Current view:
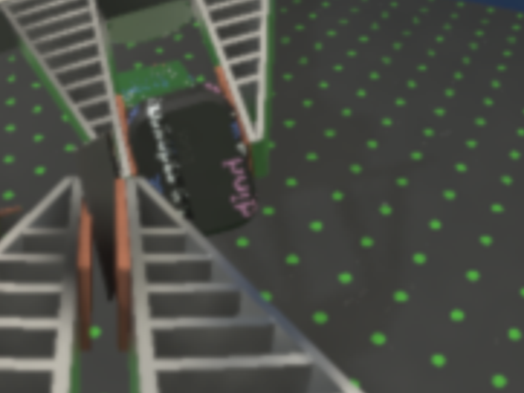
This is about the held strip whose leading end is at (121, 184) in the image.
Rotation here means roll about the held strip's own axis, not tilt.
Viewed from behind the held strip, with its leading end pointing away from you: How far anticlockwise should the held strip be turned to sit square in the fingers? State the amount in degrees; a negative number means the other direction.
-13
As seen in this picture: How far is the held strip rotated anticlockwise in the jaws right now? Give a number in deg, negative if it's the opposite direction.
13
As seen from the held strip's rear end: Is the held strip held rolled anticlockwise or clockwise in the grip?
anticlockwise
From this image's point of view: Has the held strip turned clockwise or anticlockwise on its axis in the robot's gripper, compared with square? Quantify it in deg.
13 deg anticlockwise
